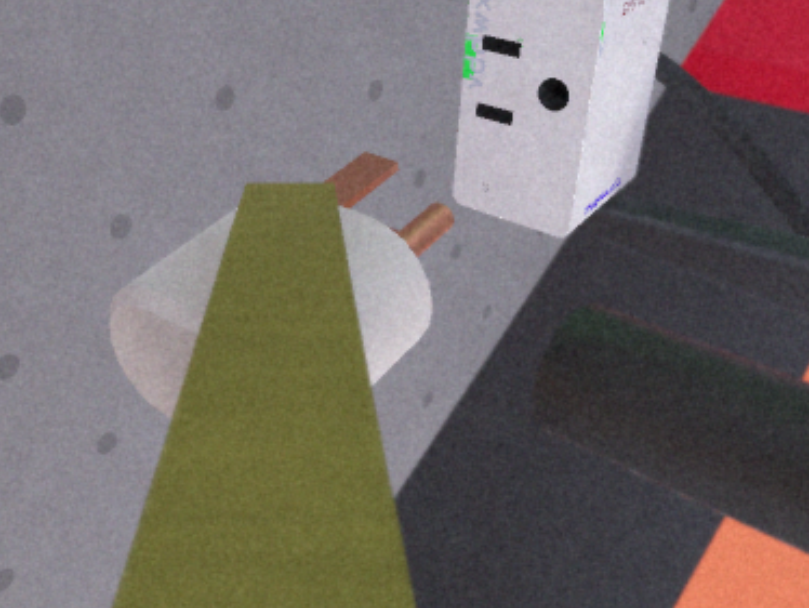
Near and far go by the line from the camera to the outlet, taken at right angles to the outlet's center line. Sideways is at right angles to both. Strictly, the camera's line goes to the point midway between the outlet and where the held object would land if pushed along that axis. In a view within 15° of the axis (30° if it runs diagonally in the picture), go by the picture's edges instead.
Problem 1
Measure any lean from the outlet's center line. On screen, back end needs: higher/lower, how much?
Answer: Higher, 4°
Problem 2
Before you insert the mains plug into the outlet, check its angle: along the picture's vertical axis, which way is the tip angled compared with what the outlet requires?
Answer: Up
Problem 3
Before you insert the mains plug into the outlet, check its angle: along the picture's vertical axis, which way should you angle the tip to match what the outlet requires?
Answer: Down
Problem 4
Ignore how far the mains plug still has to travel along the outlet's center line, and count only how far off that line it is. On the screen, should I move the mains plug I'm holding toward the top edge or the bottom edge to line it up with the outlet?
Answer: top
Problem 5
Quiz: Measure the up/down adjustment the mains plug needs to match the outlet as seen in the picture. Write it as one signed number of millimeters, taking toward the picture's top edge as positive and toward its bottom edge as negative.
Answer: +6 mm
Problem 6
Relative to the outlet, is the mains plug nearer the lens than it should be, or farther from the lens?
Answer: Farther
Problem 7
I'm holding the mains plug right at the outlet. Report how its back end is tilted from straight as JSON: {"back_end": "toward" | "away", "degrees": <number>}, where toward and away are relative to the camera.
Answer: {"back_end": "away", "degrees": 4}
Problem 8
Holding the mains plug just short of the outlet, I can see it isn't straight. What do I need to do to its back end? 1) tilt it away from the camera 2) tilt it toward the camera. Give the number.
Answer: 2
